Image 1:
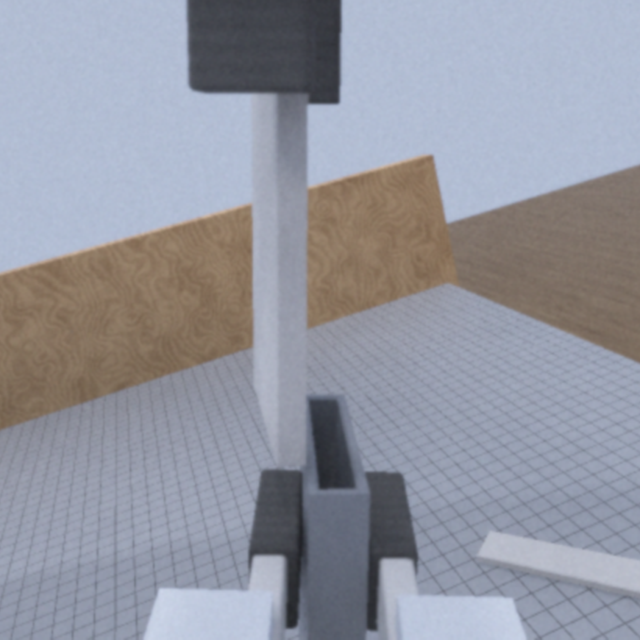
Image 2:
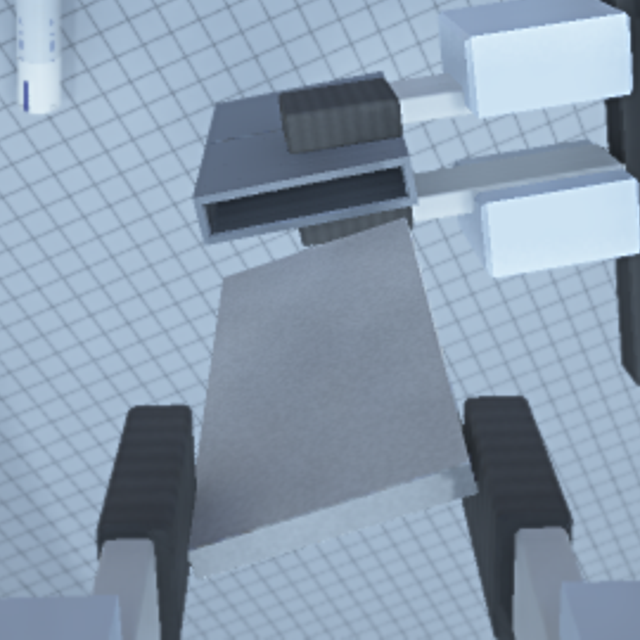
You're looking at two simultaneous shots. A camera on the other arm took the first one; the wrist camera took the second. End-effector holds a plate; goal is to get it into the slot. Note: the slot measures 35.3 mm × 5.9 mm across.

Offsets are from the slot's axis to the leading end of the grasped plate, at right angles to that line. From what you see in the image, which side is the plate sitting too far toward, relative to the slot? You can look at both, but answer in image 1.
The left
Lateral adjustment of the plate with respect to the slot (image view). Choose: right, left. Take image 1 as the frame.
Right
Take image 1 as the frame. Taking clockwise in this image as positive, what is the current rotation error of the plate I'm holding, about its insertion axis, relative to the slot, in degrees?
-8°
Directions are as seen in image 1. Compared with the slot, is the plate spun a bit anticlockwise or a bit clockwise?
anticlockwise
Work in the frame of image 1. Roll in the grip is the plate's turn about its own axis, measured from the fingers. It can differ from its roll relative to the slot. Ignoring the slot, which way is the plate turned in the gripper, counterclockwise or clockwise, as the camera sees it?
It's turned counterclockwise in the gripper.
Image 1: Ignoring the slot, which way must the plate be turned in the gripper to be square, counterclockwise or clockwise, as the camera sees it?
It must be turned clockwise in the gripper.
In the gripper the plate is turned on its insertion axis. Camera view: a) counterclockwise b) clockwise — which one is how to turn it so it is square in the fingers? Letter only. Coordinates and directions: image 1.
b
